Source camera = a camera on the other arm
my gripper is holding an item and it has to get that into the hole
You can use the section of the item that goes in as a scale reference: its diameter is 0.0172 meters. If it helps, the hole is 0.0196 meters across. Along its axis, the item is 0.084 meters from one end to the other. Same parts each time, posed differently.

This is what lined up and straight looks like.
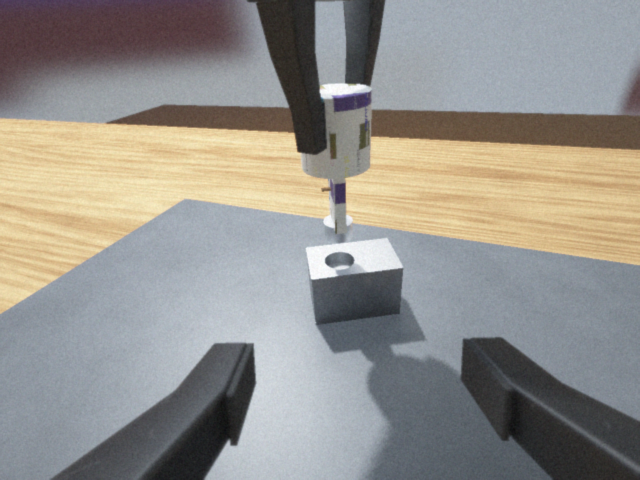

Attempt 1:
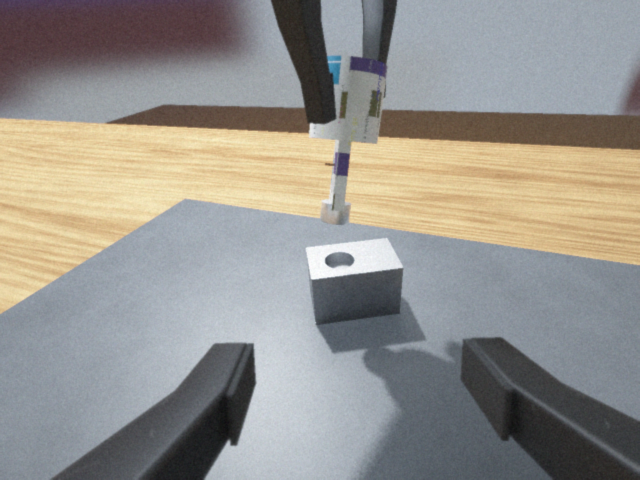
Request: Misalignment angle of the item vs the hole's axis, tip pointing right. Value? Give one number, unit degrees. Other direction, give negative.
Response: -8

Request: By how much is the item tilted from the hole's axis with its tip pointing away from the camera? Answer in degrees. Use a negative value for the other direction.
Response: -17

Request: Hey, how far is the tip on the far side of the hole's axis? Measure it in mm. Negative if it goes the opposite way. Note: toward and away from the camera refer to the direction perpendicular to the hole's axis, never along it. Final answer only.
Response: -4.6
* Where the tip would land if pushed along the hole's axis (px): (336, 264)

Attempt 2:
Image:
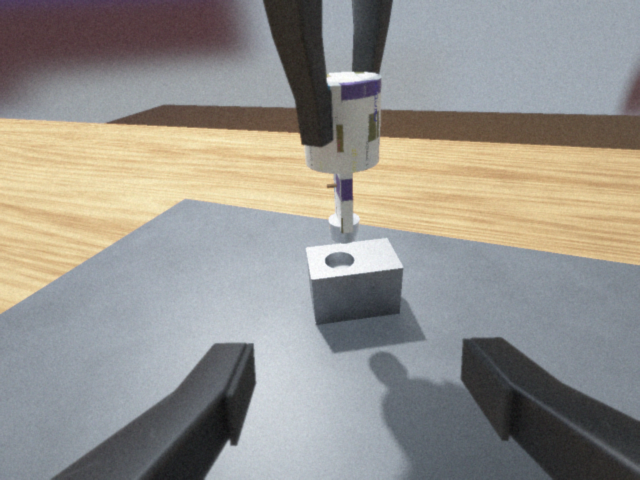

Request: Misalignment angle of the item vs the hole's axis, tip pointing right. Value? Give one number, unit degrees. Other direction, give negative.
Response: 0

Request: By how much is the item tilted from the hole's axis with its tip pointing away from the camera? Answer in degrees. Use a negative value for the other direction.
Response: 0

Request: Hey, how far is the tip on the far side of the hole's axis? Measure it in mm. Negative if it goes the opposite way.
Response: -10.8
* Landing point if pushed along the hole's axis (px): (345, 270)

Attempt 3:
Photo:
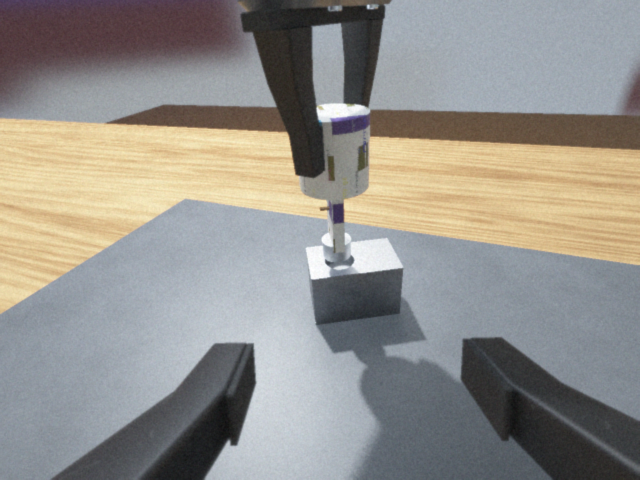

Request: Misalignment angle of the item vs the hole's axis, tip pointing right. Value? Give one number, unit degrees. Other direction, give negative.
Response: 0

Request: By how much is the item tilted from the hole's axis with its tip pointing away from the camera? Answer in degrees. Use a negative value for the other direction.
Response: 0

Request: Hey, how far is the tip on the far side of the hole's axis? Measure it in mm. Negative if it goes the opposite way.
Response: -6.8
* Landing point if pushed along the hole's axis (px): (337, 266)

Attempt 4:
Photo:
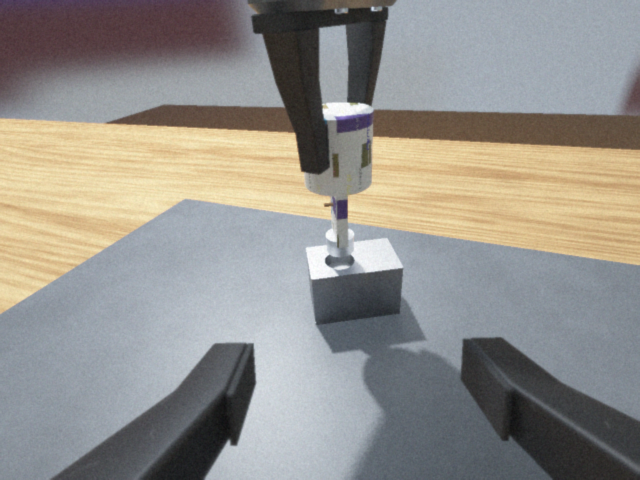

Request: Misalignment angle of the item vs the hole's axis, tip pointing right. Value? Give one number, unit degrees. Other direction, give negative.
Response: 0

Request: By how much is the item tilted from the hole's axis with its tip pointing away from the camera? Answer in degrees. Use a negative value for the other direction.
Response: 0

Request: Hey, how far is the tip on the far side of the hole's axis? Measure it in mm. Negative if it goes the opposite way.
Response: -0.5
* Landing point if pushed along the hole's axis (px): (340, 260)

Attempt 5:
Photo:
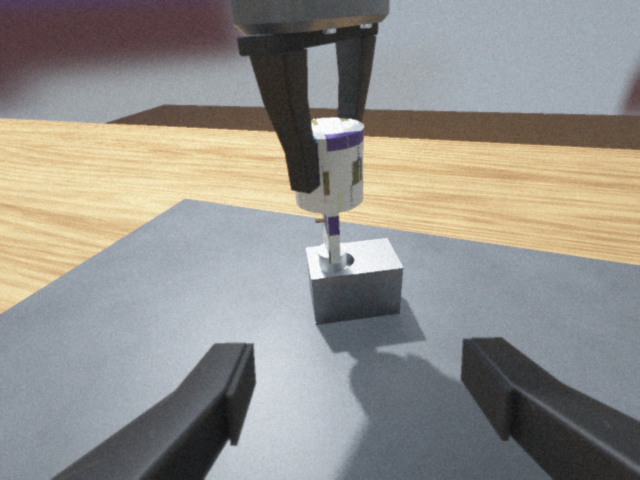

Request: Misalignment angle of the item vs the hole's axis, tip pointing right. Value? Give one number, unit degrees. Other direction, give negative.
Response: 0

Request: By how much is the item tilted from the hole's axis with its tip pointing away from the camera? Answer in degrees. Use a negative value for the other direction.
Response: 0

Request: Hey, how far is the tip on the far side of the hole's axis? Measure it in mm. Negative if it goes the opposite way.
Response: -7.5
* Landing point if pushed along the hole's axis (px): (332, 267)

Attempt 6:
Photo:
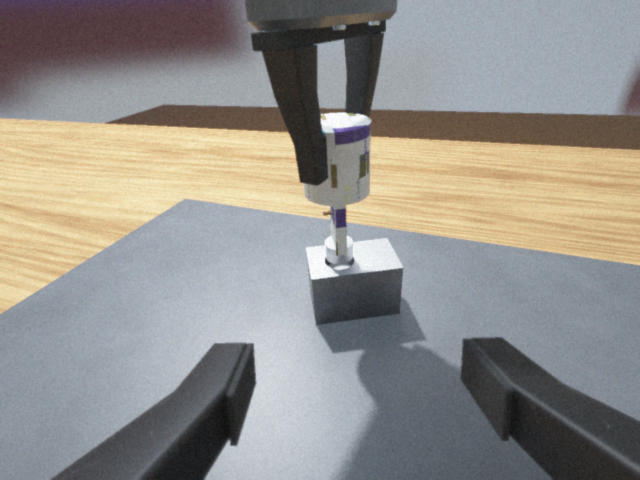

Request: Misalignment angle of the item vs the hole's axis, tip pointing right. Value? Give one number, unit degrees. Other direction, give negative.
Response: 0

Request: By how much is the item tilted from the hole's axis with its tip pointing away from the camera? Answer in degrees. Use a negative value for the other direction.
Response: 0

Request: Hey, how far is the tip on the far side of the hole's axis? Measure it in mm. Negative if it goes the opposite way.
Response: -0.3
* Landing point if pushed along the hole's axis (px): (339, 260)

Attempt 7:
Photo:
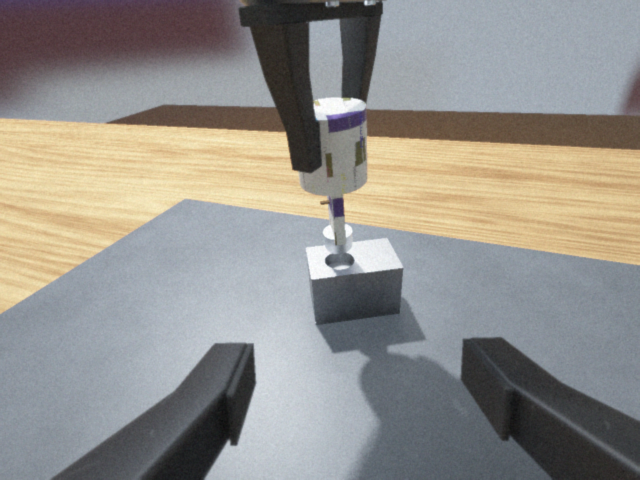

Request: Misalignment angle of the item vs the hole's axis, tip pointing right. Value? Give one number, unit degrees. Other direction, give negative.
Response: 2

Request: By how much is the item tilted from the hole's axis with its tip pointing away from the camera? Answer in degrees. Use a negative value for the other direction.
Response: 3

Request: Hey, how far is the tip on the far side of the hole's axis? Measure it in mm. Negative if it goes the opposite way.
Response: -0.1
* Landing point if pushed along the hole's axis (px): (339, 260)
